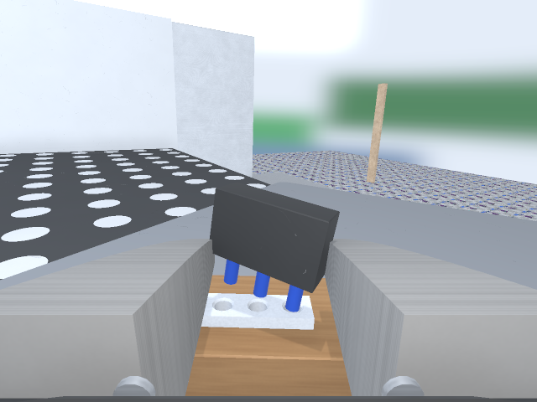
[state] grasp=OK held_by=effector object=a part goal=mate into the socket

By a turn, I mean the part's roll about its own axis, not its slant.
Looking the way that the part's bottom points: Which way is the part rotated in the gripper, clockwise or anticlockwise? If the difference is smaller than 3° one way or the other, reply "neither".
clockwise

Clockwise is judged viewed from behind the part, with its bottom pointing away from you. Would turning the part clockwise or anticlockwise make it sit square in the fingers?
anticlockwise

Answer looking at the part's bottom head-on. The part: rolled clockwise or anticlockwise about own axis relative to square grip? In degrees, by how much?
anticlockwise, 26°
